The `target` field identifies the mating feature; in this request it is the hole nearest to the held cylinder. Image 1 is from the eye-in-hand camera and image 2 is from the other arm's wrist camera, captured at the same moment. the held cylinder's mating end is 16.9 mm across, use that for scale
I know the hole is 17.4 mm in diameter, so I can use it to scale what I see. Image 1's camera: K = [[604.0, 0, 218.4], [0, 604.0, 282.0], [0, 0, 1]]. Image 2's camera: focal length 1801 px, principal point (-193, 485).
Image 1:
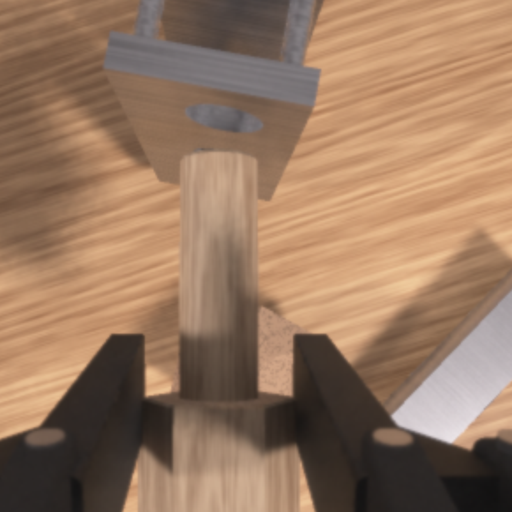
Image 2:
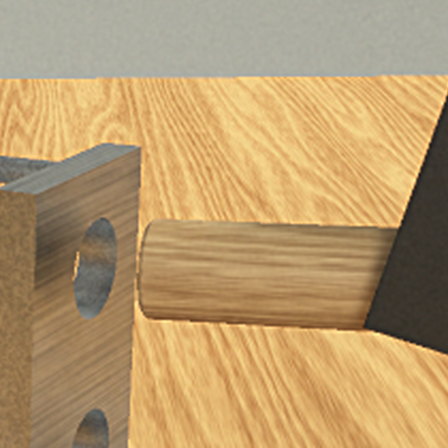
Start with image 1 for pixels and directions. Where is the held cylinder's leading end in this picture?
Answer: (218, 158)
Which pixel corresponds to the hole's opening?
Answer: (223, 119)
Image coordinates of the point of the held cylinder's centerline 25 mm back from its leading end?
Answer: (218, 273)
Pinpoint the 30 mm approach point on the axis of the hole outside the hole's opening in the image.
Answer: (198, 253)
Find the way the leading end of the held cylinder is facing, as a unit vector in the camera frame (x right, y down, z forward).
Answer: [0.00, -1.00, 0.08]
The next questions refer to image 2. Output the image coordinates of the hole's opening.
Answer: (95, 268)
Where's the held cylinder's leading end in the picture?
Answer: (147, 268)
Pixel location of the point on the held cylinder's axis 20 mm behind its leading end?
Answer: (267, 274)
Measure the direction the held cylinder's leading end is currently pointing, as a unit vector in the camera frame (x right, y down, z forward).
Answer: [-0.92, -0.09, 0.38]
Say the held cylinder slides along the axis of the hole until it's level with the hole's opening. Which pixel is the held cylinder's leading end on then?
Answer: (97, 262)
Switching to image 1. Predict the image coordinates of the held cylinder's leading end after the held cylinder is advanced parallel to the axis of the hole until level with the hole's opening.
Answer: (226, 118)
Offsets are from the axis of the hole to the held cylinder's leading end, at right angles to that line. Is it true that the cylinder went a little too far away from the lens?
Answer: No
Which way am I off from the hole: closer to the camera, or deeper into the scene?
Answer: Closer to the camera.
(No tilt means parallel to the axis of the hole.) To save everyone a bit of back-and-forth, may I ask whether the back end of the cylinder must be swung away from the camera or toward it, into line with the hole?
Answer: Away
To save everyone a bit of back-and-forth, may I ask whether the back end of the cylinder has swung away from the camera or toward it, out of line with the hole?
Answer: Toward
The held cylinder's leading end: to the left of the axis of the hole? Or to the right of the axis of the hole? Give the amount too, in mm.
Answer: 0.5 mm right
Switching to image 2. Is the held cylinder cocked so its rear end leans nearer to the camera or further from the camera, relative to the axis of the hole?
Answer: Further
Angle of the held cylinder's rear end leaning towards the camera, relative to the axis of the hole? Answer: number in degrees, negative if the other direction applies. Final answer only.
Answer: -10
